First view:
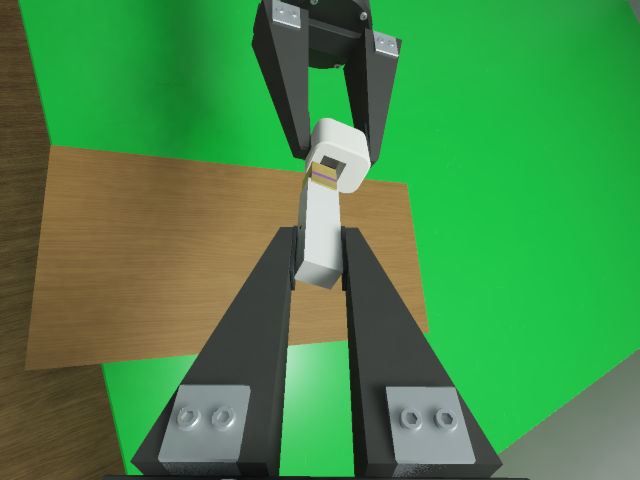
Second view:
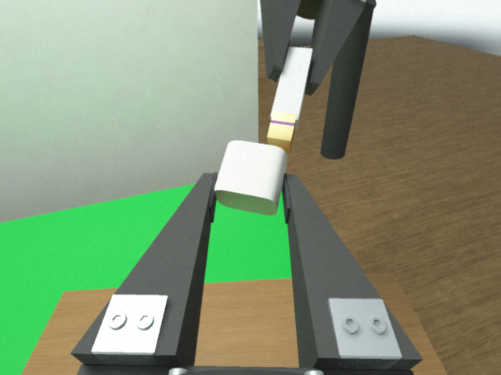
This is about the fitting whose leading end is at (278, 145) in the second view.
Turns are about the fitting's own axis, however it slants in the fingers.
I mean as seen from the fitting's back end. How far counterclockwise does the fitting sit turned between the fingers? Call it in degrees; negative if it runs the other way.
-23
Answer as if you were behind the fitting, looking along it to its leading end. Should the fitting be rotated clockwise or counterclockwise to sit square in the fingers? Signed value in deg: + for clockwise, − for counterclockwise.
-23
